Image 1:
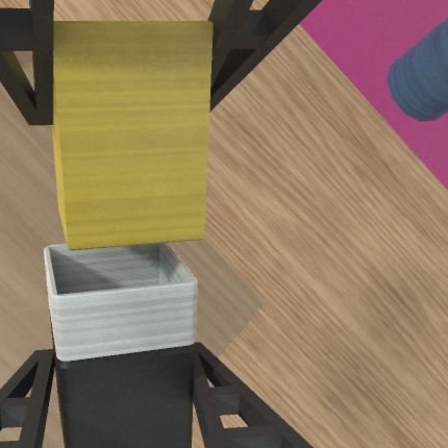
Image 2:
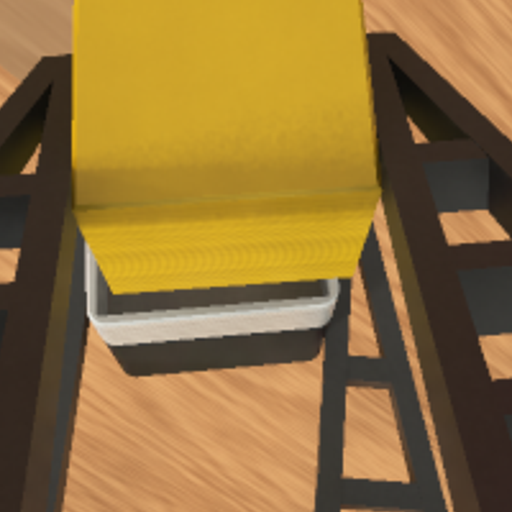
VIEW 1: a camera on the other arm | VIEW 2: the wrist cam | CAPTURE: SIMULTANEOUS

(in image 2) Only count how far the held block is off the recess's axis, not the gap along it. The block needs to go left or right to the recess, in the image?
Left

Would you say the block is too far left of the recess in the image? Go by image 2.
No
